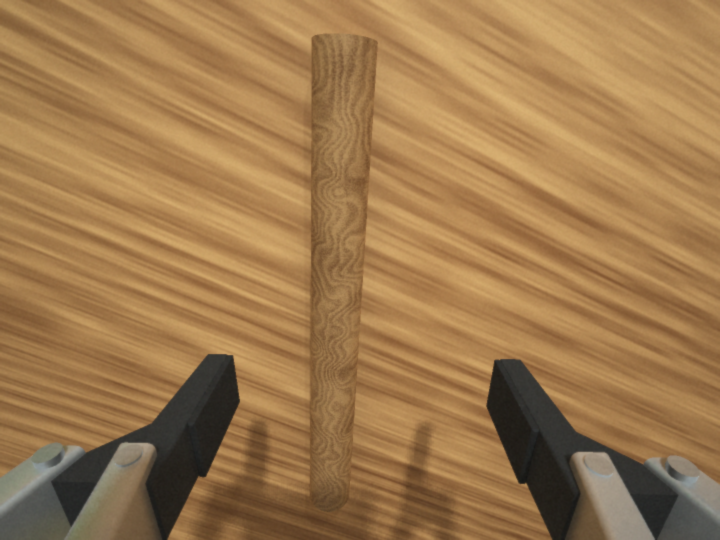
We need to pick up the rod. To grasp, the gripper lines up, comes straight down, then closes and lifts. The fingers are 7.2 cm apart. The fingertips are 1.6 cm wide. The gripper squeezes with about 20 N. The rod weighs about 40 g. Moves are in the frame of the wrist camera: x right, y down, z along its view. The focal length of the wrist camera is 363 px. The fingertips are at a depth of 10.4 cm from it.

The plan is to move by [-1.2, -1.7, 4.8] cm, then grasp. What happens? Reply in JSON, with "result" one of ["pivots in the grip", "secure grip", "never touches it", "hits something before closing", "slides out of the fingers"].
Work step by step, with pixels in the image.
Open fingertips: [247, 303] and [420, 305]
Their height above the table: 0.7 cm
Way in: clear.
The fingers overlap it by 1.4 cm from their tips.
Width at the pads: 2.0 cm
Once gripped, the pads press on it head-on.
Weight: about 40 g
Center of mass: [335, 323], 0.7 cm horizontally from the middle of where it's gripped
The pads can hold that.
Answer: {"result": "secure grip"}
